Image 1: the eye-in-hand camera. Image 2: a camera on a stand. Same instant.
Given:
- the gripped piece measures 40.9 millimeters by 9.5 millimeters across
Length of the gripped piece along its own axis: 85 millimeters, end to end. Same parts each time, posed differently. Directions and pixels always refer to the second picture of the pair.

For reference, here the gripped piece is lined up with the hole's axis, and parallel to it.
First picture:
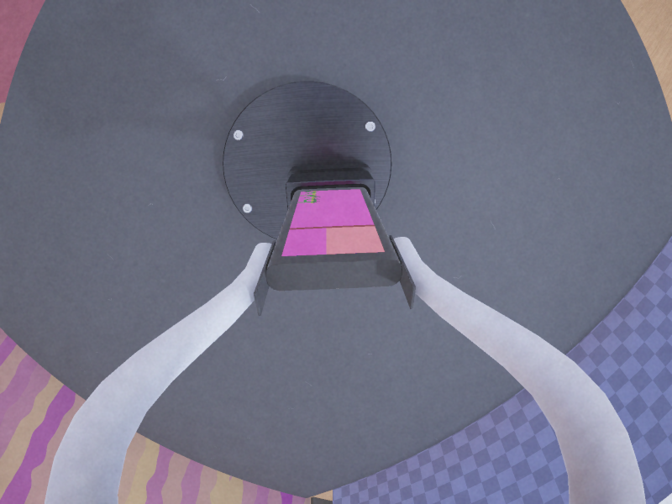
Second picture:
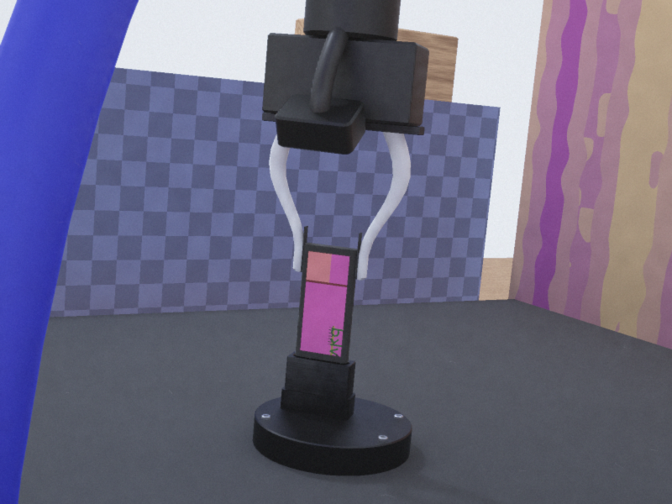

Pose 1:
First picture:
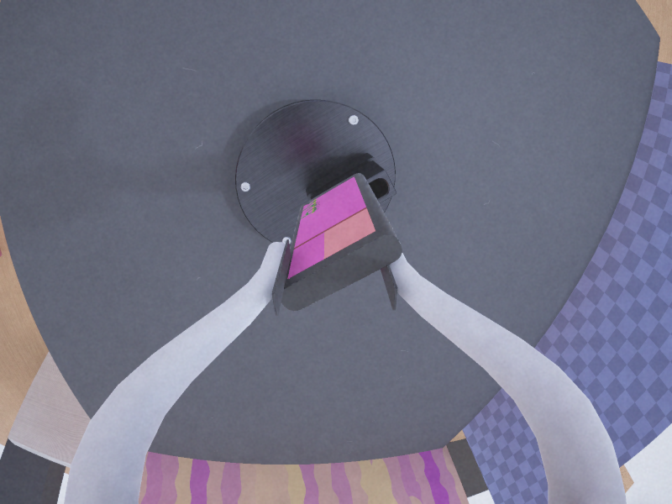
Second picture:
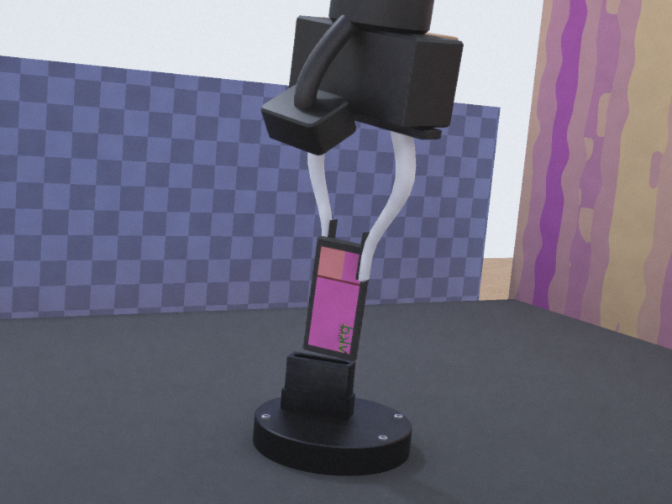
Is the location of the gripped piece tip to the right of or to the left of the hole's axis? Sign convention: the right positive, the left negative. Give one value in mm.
6
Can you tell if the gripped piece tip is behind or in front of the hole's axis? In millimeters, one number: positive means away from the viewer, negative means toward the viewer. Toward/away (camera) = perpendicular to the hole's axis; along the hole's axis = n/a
-16
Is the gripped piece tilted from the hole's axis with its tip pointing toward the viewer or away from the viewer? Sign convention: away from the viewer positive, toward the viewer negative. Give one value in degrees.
8.3
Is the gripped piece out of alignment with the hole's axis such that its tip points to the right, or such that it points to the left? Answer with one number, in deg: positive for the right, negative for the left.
-2.8
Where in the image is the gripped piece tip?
[329, 353]
